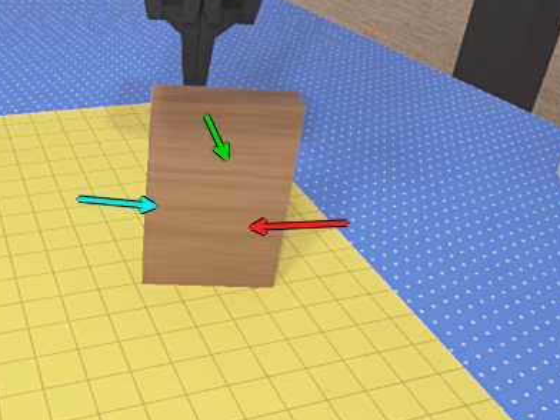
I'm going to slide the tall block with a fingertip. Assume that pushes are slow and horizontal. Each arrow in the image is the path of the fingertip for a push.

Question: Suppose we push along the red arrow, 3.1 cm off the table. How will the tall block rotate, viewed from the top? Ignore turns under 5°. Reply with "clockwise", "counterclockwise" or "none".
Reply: none
